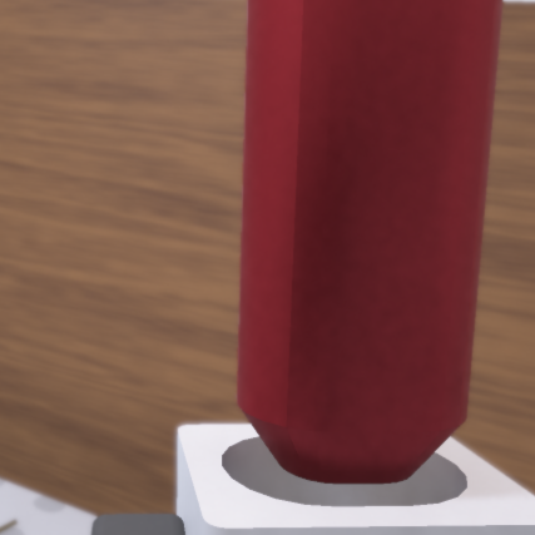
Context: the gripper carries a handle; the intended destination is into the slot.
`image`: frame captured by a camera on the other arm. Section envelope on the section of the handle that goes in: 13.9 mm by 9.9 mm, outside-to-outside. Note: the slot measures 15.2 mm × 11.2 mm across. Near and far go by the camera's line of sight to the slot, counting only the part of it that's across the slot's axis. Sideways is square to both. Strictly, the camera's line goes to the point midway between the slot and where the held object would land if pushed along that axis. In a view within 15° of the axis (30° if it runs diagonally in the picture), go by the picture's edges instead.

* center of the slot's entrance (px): [339, 465]
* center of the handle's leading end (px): [343, 463]
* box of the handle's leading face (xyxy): [277, 446, 412, 484]
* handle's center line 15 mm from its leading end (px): [356, 230]
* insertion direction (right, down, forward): [0.01, 0.99, 0.16]
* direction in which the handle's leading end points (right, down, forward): [0.00, 0.99, 0.16]

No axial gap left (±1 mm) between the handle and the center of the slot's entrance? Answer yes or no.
yes
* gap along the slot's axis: 0.2 mm
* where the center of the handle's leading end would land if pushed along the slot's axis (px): [343, 466]
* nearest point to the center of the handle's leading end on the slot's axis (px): [339, 462]

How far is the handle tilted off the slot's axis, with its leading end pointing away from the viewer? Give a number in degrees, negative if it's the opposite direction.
0

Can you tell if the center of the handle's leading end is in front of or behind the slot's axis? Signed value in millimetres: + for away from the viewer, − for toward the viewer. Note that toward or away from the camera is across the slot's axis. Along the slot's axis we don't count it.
-0.1

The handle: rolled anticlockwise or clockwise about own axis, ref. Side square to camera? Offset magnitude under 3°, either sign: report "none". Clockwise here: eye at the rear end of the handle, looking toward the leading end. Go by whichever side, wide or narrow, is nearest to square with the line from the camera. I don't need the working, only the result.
anticlockwise
